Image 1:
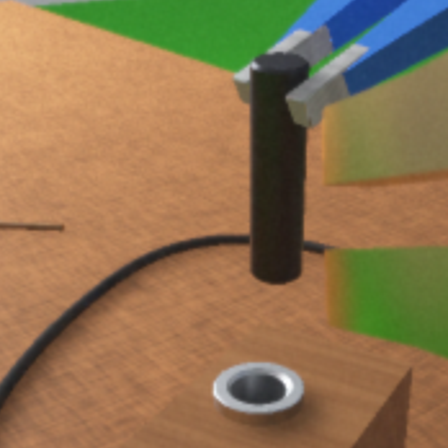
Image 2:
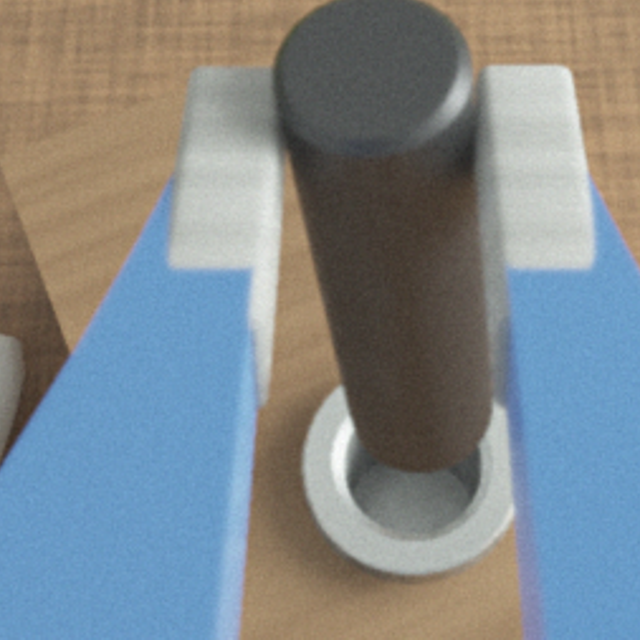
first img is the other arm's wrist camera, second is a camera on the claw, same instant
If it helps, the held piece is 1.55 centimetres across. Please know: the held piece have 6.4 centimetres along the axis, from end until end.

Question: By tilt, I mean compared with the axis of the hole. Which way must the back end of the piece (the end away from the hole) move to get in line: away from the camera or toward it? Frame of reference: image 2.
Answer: Toward it
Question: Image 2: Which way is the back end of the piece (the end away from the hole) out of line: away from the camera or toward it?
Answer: Away from the camera
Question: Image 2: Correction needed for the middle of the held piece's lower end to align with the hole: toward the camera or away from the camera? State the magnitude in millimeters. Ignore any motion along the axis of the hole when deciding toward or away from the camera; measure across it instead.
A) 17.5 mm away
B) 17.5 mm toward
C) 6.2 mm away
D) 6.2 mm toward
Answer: C
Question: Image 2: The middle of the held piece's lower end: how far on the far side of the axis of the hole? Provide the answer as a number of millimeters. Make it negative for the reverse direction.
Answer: -6.2
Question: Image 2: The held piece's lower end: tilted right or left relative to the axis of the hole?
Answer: right
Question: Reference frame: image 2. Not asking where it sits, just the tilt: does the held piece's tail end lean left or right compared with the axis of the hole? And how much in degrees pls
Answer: left, 5°
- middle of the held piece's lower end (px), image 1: (276, 272)
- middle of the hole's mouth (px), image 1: (259, 385)
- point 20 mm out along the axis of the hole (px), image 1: (259, 329)
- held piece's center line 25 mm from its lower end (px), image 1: (277, 196)
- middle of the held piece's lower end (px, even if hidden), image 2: (421, 407)
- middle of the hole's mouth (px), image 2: (412, 461)
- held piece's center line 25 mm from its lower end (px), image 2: (405, 300)
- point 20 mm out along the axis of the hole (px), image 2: (415, 406)
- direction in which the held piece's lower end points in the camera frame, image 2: [0.08, 0.59, 0.81]
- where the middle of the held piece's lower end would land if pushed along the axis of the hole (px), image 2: (415, 509)
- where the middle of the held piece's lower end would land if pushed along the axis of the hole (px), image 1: (274, 378)
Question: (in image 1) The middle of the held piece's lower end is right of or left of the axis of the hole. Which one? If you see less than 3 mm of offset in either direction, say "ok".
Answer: right
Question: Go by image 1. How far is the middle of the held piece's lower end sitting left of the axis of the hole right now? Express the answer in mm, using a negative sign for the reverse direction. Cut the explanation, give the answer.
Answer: -4.7
